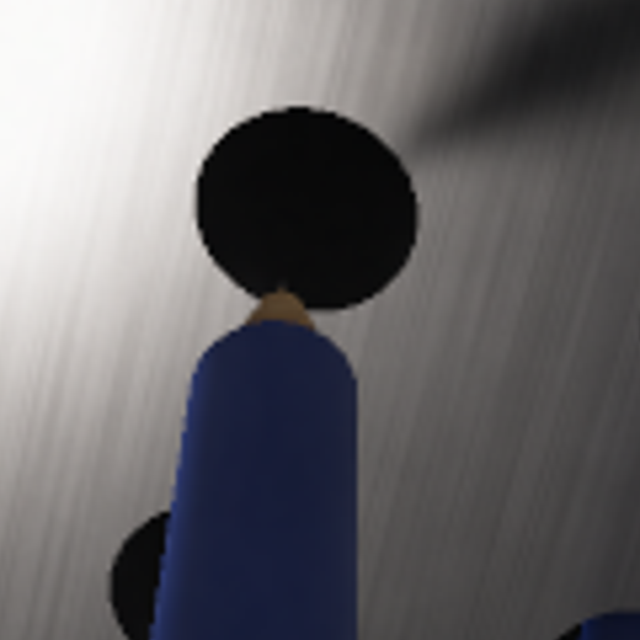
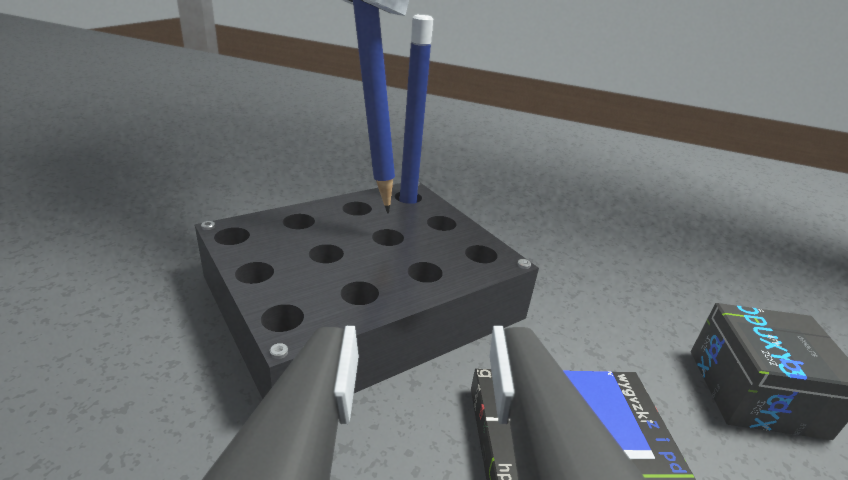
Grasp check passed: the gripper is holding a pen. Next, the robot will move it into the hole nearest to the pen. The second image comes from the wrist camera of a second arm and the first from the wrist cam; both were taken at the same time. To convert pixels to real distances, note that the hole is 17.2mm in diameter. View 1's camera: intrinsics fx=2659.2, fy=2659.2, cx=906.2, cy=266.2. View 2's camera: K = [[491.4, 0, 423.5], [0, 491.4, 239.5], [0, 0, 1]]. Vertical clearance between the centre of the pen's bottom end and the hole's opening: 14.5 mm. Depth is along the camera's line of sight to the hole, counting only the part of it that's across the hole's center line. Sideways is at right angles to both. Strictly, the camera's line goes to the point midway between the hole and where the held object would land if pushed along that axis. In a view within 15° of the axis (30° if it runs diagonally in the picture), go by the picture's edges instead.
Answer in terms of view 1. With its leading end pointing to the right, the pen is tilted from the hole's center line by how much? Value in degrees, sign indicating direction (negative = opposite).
-7

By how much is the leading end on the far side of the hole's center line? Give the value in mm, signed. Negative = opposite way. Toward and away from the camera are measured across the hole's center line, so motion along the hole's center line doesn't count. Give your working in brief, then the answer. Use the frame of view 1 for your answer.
View 1: leading end at (282, 287), hole at (306, 211)
View 2: leading end at (388, 213), hole at (388, 237)
Let g be the gap along the axis, d the offset away from view 1's camera, and s the offset to the right in view 1
s ≈ 0.7 mm
In view 1 it looks 5.7 mm out along the axis: 0.42 g + 0.91 d = 5.7
In view 2 it looks 12.6 mm out along the axis: 0.85 g + 0.2 d + 0.48 s = 12.6
Solving: g = 14.5 mm, d = -0.4 mm
Answer: -0.4

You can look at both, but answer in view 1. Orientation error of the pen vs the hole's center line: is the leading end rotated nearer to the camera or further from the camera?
Further

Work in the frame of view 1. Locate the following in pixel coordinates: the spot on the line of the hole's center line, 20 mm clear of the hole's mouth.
(256, 320)

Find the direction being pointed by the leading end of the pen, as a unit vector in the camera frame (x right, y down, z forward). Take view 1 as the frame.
[-0.19, -0.35, 0.92]

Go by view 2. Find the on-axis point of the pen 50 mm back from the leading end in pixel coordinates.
(377, 117)

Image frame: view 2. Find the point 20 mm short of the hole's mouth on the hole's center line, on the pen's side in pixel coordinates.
(390, 204)

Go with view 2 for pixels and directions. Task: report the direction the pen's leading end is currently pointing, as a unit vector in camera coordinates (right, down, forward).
[0.06, 0.88, 0.47]

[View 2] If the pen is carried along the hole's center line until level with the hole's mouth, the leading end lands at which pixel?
(386, 236)

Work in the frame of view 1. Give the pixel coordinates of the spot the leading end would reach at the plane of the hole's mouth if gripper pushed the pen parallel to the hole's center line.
(317, 210)

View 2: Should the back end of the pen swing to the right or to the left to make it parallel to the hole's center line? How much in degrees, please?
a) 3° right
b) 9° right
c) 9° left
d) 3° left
b
